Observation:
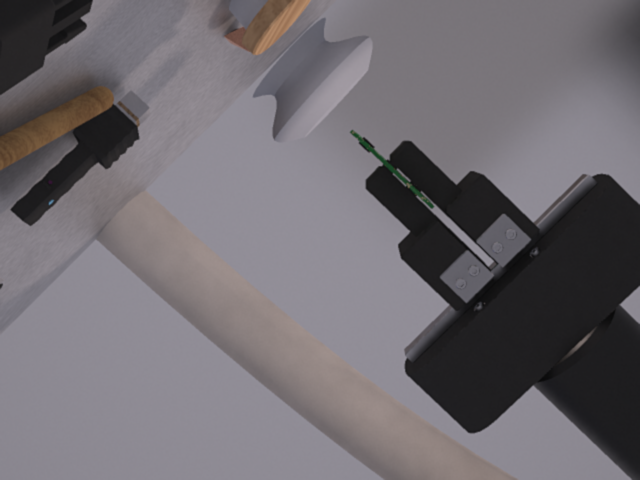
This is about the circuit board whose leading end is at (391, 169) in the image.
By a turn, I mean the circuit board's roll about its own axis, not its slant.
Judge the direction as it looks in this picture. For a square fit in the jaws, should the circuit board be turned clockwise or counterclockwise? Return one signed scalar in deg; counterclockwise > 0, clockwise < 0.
-1

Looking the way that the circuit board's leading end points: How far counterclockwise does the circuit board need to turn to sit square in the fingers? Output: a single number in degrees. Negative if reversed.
1
